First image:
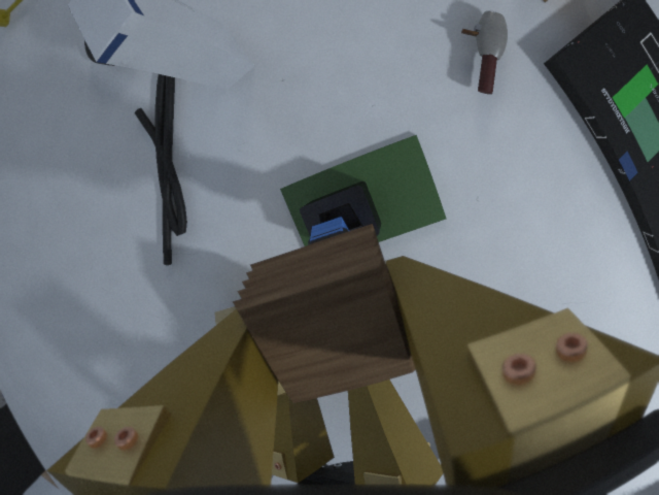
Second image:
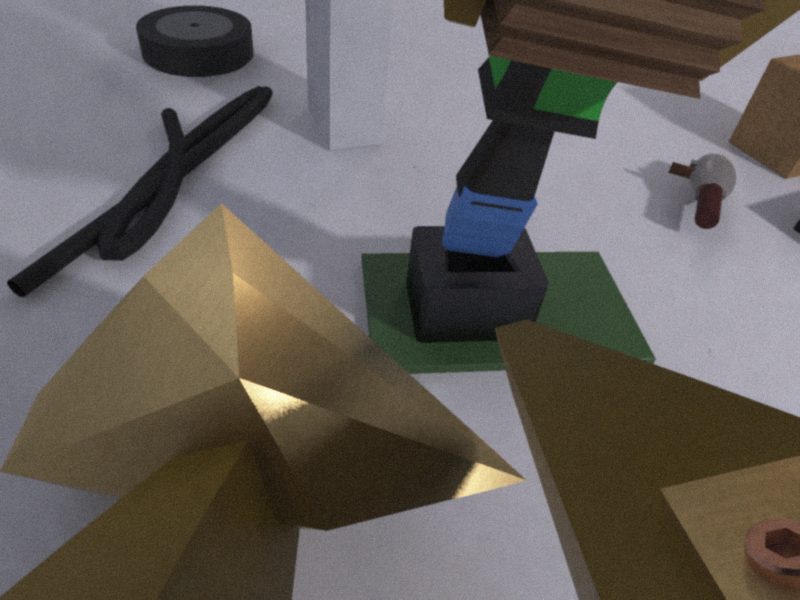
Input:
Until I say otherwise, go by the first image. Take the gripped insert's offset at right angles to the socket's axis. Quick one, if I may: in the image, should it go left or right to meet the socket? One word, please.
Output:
right
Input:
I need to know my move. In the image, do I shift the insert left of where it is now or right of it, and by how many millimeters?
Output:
Right of it, 3 mm
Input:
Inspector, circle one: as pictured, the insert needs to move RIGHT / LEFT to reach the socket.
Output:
Right
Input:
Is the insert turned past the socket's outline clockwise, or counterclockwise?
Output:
clockwise
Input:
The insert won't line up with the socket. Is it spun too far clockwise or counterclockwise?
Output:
It's spun 3° too far clockwise.
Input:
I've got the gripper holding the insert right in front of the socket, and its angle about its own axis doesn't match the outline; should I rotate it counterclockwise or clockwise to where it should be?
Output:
Rotate it 3° counterclockwise.
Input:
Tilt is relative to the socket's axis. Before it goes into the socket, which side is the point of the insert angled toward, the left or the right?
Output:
It's angled toward the left.
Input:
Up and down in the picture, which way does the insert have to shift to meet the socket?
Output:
Up
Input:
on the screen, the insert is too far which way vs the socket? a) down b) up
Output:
a
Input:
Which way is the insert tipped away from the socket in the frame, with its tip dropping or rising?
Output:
rising
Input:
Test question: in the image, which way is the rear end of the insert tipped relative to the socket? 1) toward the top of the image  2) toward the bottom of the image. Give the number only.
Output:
2
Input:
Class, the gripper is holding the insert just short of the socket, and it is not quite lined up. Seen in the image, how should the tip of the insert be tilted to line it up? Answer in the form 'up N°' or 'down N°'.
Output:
down 6°
